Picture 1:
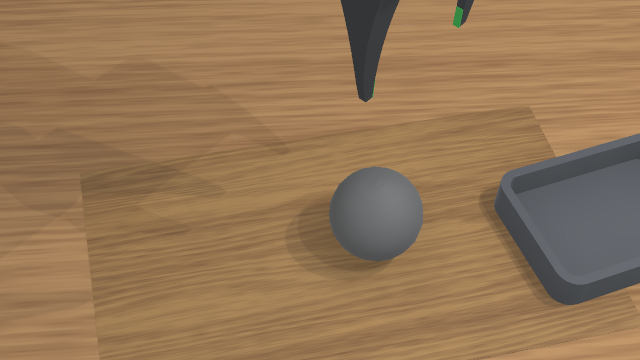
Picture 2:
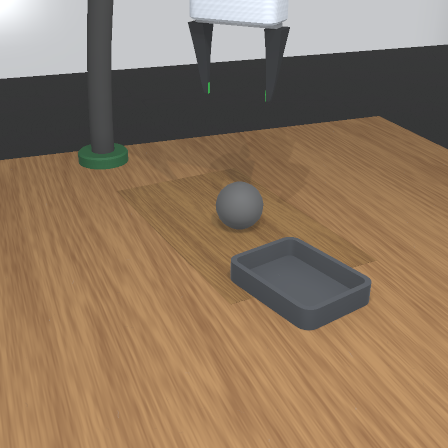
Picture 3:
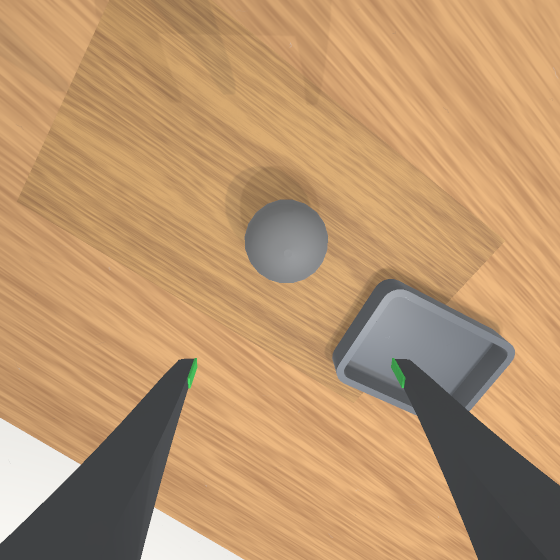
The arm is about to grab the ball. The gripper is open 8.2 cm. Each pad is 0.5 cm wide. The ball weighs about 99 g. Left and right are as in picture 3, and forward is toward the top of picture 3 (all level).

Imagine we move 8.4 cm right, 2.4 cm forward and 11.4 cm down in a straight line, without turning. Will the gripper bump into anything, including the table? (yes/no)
no
